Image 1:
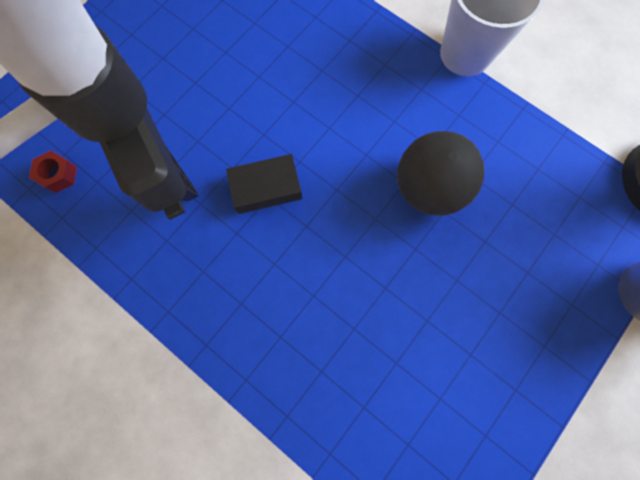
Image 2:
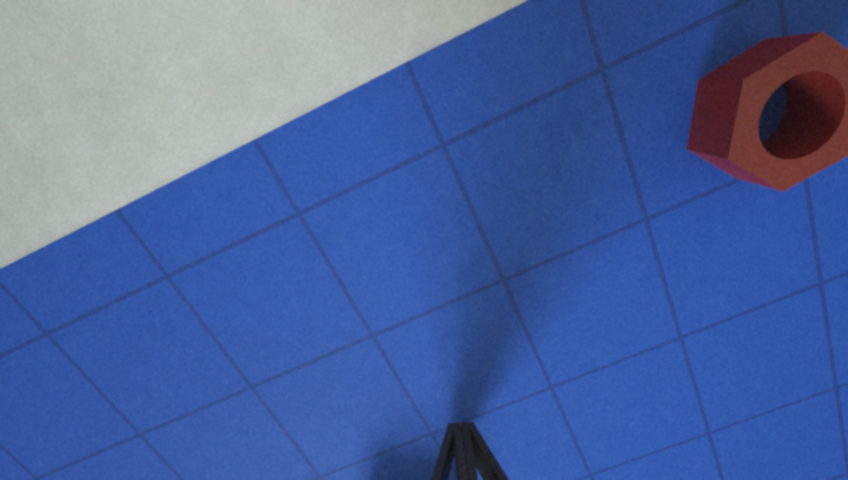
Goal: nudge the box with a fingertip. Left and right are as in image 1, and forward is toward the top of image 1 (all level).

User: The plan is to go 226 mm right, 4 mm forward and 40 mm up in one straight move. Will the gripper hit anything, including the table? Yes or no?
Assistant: Yes
